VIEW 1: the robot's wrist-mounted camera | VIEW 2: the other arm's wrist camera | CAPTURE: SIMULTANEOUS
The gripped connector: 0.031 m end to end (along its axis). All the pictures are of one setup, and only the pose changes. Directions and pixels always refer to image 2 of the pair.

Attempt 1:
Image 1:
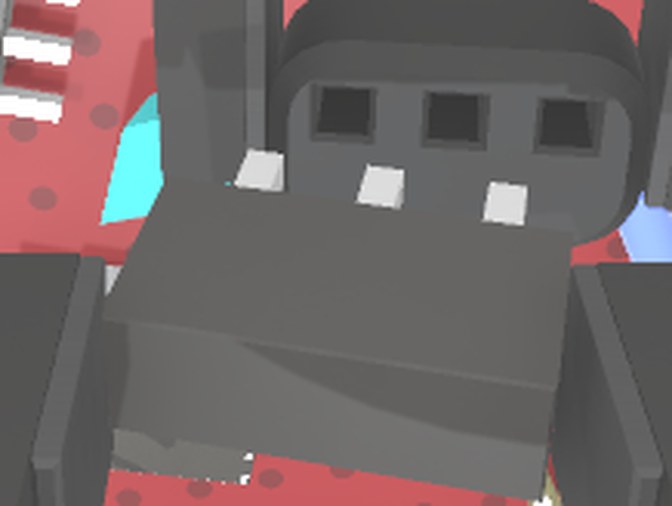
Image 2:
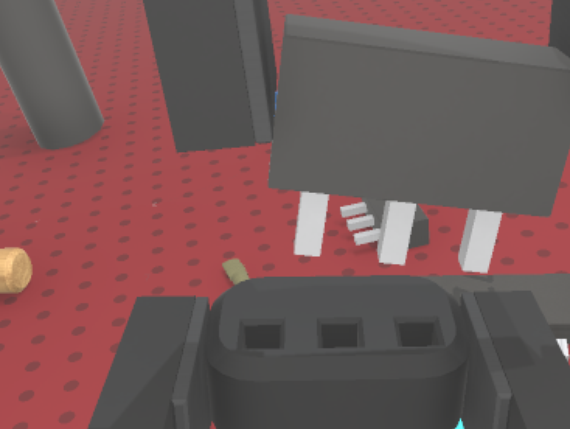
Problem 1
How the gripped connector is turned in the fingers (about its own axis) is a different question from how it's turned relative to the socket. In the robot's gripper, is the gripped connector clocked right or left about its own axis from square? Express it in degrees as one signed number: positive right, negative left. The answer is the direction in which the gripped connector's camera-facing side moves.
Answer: 1
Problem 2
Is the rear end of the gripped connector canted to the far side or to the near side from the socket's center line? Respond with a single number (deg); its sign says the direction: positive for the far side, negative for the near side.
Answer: 5
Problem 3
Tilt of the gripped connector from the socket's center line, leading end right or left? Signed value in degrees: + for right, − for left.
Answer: -7
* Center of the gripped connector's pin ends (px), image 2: (390, 257)
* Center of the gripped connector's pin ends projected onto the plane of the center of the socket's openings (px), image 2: (386, 334)
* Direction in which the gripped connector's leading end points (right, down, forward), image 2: [-0.13, 0.90, 0.41]

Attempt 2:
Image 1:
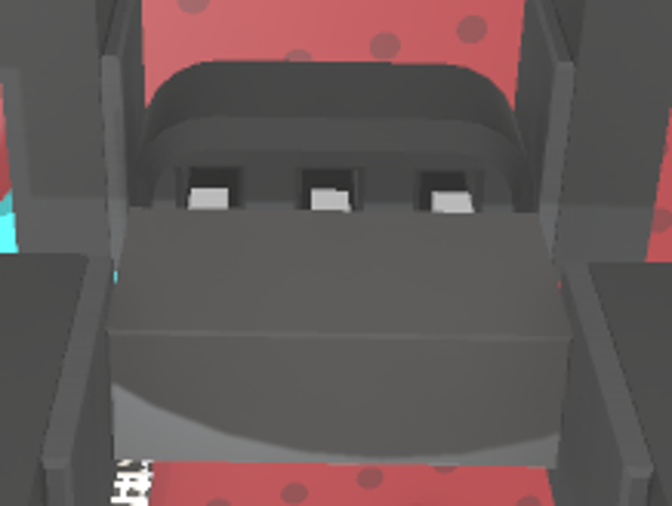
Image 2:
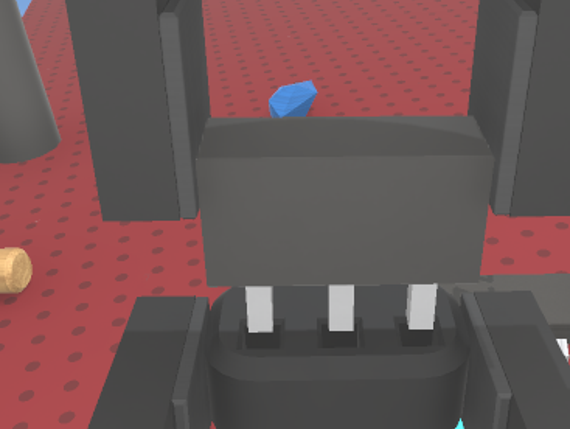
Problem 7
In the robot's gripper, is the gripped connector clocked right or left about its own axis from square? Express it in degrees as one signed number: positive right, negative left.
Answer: 0
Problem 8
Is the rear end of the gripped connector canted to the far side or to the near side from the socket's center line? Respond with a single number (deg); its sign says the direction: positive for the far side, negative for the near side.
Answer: 0
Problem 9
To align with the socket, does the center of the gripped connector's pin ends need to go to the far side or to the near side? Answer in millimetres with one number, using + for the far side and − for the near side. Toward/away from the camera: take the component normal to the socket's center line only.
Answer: 0.0
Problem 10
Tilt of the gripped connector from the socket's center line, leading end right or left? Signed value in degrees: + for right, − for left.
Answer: 0
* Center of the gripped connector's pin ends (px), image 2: (340, 323)
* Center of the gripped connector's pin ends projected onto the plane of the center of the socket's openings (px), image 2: (340, 332)
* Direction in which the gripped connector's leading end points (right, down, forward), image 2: [0.00, 0.87, 0.49]

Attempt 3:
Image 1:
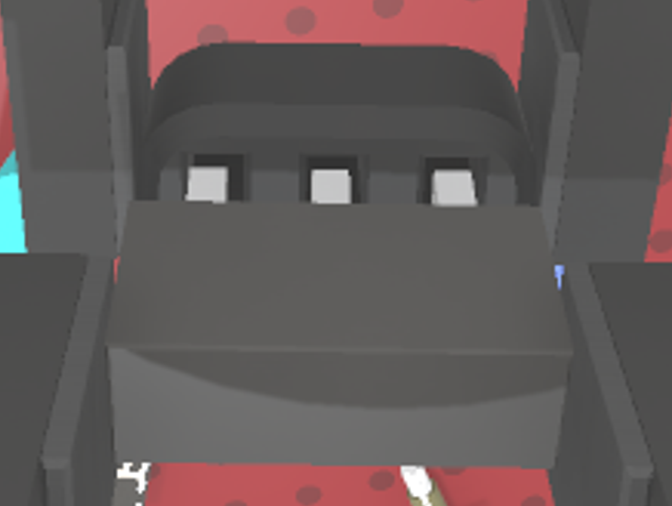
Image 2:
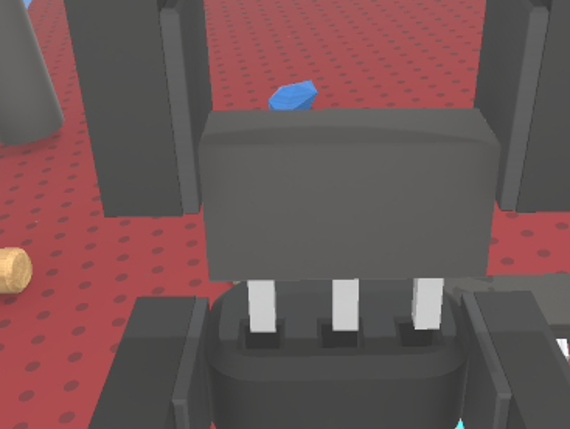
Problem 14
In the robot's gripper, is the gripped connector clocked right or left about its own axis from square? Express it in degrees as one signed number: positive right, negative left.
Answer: 0
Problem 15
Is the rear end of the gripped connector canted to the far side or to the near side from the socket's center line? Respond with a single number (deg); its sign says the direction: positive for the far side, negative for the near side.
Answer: 3
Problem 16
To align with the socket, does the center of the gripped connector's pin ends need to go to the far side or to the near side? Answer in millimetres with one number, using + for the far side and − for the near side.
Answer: 1.9
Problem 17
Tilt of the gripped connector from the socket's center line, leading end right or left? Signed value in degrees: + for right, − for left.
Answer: 0
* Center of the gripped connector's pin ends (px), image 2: (344, 323)
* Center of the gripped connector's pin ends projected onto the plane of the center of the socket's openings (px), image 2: (344, 340)
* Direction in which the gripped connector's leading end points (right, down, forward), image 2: [0.00, 0.90, 0.44]

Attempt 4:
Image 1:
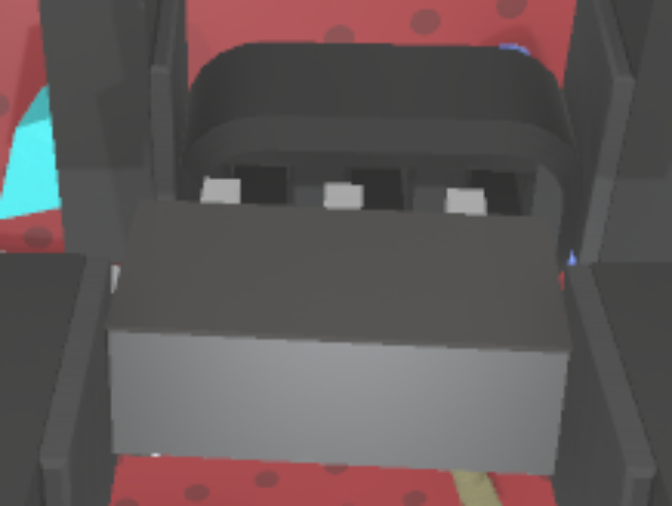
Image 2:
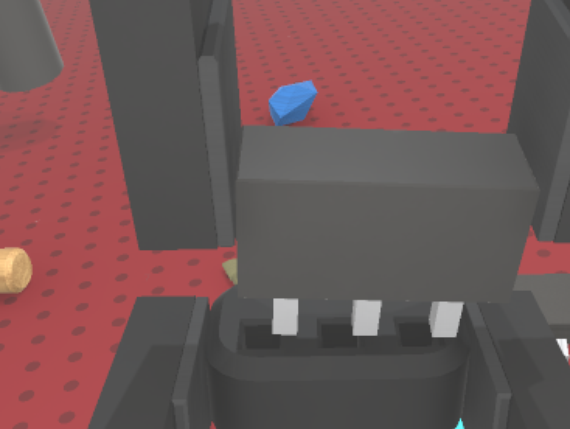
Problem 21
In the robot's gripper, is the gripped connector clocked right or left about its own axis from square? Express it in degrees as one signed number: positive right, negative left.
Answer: 0
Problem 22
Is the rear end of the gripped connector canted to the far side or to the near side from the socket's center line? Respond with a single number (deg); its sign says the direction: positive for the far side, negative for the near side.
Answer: -7
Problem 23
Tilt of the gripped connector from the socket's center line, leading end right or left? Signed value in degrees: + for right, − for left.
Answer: -3
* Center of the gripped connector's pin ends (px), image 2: (364, 327)
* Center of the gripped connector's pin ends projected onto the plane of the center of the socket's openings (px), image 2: (363, 332)
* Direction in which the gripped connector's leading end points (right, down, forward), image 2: [-0.06, 0.81, 0.59]

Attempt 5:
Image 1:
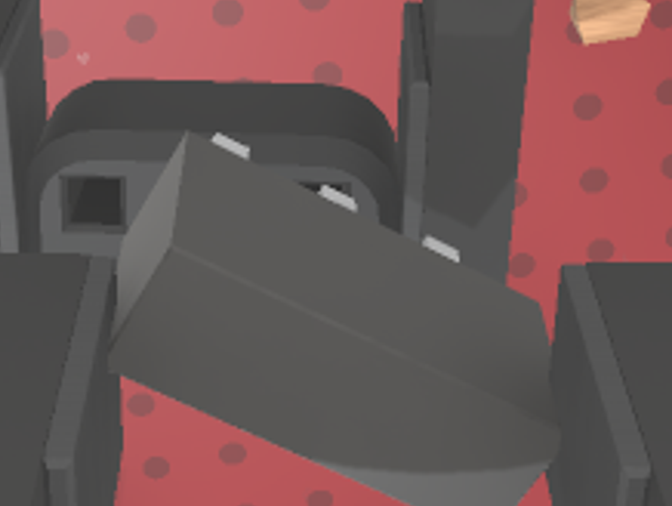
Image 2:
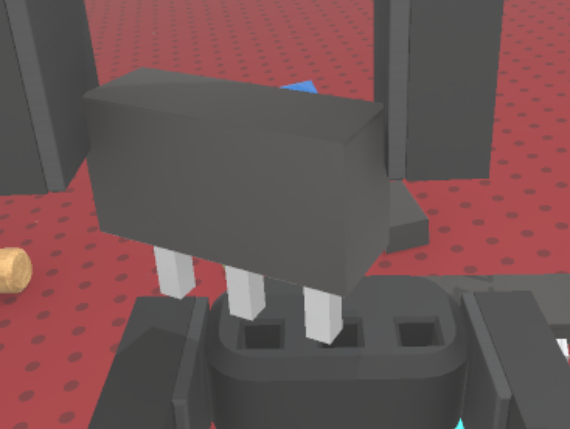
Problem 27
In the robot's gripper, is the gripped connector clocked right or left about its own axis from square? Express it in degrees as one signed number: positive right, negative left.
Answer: -28
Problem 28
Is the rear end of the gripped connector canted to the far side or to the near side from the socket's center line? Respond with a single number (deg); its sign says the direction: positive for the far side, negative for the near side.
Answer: 2
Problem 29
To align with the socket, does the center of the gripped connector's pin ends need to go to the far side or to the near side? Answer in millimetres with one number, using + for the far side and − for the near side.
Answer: 5.0
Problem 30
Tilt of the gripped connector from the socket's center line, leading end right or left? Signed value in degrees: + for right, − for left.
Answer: 2
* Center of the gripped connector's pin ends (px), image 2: (247, 310)
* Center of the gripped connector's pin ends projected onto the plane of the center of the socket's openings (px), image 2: (250, 357)
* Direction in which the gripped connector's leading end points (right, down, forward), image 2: [0.02, 0.88, 0.47]

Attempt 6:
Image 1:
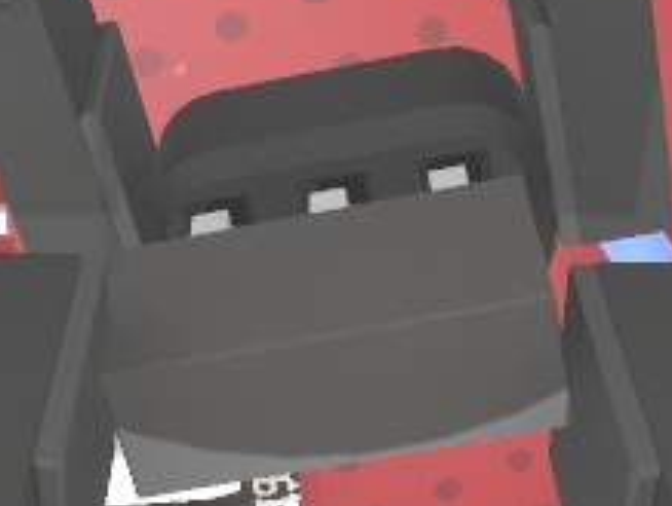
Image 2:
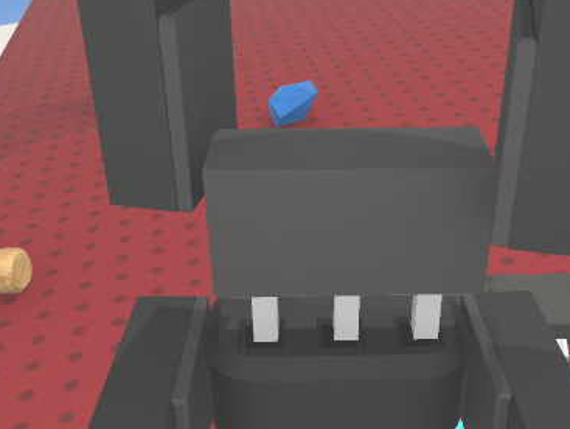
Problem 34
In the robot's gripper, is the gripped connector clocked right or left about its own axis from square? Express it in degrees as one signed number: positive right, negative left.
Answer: 13
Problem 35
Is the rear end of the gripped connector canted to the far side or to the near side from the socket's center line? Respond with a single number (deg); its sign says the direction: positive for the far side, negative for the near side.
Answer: 0
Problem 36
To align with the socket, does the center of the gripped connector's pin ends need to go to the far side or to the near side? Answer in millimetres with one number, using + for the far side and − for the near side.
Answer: 0.3
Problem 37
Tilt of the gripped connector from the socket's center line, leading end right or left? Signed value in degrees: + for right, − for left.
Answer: 0
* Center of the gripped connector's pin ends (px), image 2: (345, 332)
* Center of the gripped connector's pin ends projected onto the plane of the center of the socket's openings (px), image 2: (345, 333)
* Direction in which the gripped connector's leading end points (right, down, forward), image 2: [0.00, 0.87, 0.49]
